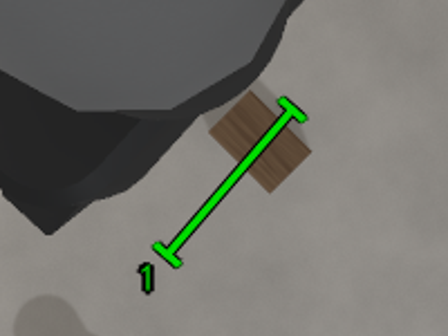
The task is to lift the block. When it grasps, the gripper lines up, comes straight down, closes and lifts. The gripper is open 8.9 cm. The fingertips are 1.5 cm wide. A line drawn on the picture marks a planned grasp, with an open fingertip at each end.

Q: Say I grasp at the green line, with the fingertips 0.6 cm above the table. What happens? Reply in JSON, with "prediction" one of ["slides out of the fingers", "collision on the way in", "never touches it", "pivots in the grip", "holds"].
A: {"prediction": "holds"}
